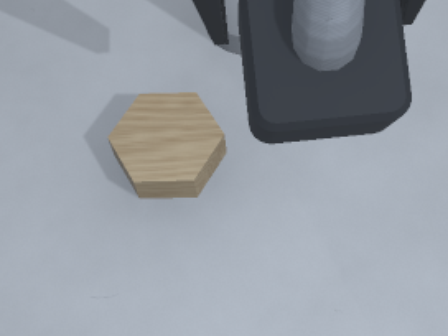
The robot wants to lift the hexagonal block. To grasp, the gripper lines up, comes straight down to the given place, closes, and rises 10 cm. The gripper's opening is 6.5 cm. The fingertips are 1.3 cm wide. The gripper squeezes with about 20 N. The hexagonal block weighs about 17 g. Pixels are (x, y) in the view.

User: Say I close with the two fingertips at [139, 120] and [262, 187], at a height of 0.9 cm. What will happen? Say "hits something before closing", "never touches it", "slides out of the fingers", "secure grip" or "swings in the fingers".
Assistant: hits something before closing
